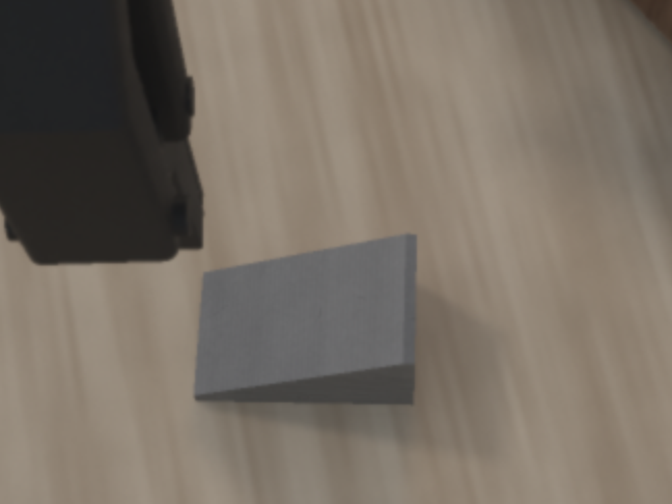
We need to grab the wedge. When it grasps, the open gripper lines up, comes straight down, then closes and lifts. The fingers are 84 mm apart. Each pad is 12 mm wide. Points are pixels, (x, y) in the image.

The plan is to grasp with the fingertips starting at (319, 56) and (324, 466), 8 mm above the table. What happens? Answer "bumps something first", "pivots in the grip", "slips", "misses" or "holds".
holds
